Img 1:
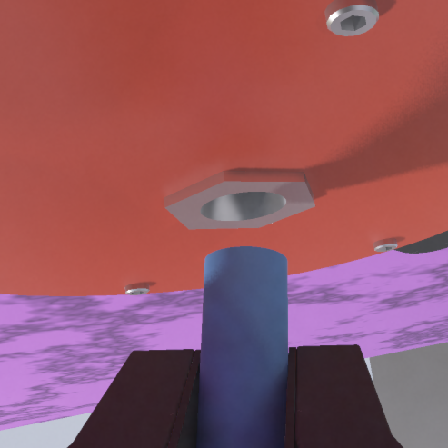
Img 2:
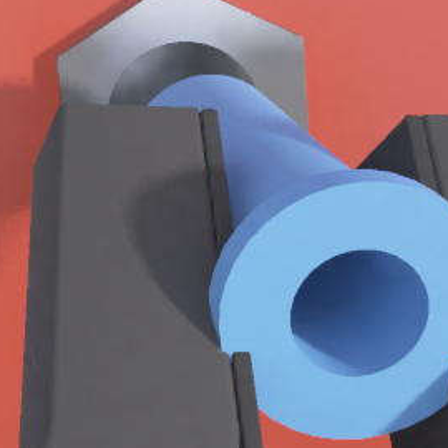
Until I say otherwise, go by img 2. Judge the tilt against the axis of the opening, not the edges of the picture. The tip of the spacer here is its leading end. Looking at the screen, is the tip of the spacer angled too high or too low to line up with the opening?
Too high

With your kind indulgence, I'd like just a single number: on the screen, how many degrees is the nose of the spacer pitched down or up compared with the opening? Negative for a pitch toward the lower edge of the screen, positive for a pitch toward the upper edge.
+7°

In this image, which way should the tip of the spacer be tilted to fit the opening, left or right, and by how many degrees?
Right, 7 degrees

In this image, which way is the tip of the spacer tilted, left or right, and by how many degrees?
Left, 7 degrees

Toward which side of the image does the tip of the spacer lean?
Left

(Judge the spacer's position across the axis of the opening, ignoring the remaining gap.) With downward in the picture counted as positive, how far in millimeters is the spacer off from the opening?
+0.8 mm
